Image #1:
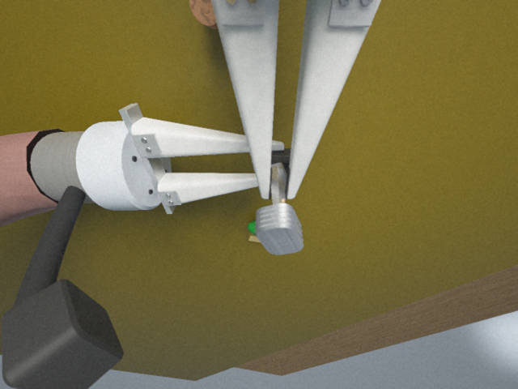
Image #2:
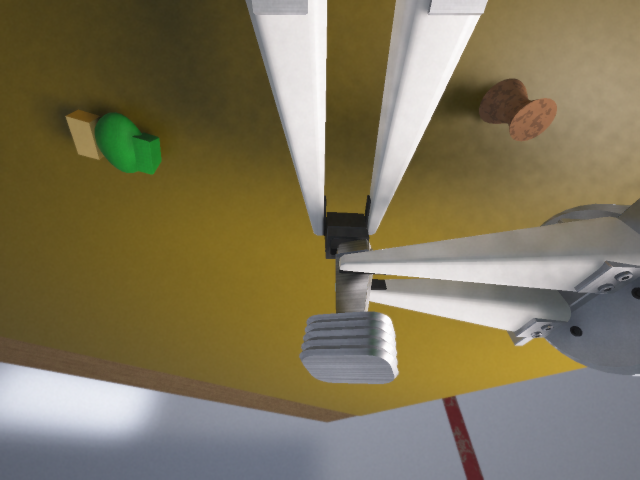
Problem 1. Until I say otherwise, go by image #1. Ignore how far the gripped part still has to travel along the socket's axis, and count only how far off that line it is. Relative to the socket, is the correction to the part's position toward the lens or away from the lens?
Away from the lens
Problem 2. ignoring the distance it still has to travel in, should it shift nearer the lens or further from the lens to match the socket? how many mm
further from the lens, 4.5 mm
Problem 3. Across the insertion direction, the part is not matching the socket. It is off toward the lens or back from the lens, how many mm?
Toward the lens, 4.5 mm.
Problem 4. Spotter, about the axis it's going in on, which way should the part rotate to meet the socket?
Clockwise
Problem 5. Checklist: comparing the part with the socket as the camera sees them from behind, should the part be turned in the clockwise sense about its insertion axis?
Yes
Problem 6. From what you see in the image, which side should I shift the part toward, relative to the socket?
The right
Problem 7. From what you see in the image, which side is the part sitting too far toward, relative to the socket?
The left
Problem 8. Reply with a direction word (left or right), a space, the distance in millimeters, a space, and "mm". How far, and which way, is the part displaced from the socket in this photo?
left 3.1 mm
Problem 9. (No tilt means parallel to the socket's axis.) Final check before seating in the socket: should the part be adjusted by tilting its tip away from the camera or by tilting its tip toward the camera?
It should be adjusted by tilting its tip 9° away from the camera.
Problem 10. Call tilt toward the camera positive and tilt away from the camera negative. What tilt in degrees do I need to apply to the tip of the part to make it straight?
-9°
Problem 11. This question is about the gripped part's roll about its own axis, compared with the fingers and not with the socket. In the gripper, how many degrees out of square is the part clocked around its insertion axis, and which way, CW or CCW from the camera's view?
24° CCW
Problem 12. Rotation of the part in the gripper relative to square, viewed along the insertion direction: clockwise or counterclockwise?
Counterclockwise
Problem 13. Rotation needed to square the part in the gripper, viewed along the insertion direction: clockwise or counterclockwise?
Clockwise
